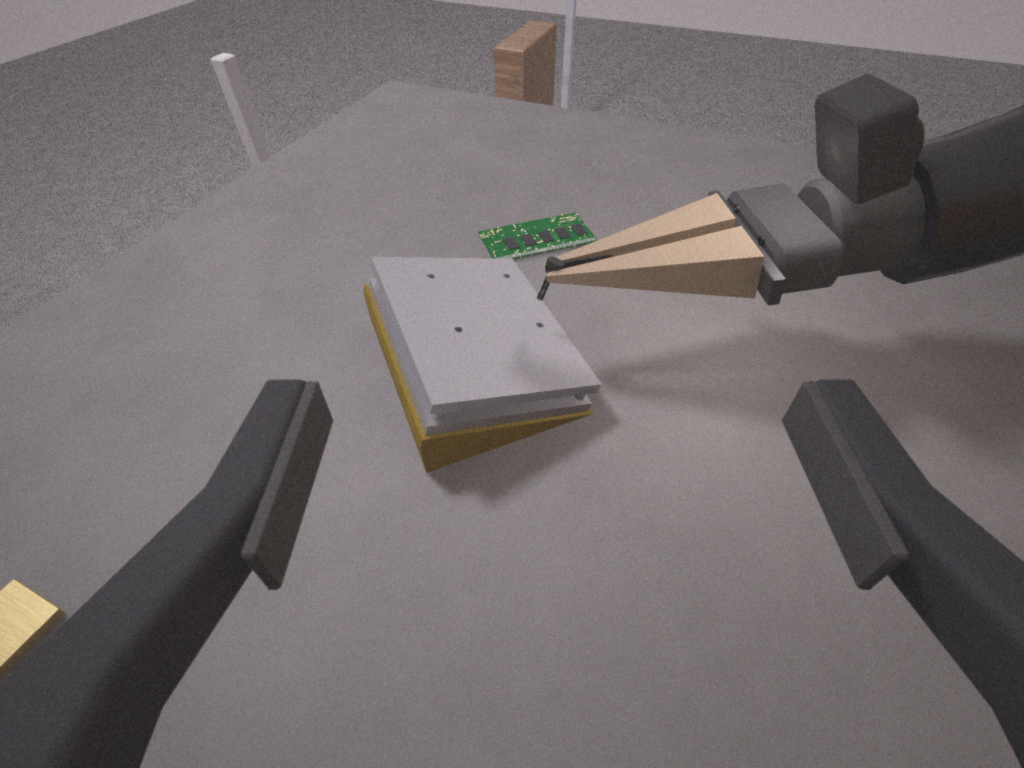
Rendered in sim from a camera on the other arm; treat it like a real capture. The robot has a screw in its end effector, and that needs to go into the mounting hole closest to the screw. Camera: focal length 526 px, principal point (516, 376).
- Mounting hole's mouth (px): (540, 325)
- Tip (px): (539, 298)
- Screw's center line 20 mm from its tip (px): (552, 268)
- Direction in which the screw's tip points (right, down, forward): [-0.33, 0.74, 0.59]
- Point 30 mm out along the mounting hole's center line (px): (555, 281)
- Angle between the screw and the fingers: 62°
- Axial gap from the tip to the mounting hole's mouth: 16.7 mm
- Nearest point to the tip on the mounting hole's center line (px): (548, 301)
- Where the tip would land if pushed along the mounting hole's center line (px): (531, 322)

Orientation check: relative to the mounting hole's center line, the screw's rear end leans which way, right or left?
Right

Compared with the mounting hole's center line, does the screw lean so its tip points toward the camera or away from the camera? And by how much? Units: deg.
Toward, 4°
